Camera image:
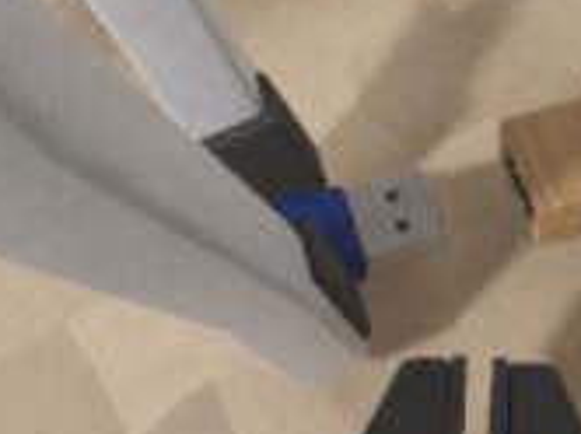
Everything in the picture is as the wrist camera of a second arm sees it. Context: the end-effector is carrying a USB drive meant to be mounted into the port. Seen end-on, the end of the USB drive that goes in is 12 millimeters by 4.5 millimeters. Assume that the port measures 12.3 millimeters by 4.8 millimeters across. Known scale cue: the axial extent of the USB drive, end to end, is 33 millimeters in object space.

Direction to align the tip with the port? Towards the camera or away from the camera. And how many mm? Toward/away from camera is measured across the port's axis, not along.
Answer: Hard to tell from this view: probably between 6.0 mm towards and 4.0 mm away. I'd look again from closer, or from another side.

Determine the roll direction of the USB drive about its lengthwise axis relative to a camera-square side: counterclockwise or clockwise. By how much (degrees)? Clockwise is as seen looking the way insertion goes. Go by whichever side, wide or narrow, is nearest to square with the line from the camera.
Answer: counterclockwise, 32°

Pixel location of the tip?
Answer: (435, 208)

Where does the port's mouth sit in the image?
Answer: (518, 184)

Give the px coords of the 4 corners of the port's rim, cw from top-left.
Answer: (504, 142), (534, 208), (532, 226), (503, 161)

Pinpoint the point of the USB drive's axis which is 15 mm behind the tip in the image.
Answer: (334, 237)

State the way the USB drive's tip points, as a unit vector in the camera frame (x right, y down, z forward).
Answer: [0.94, -0.24, 0.24]

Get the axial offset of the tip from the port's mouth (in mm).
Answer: 12.8 mm

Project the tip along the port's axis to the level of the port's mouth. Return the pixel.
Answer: (518, 184)

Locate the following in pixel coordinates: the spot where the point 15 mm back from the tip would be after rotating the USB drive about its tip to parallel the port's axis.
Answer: (334, 237)
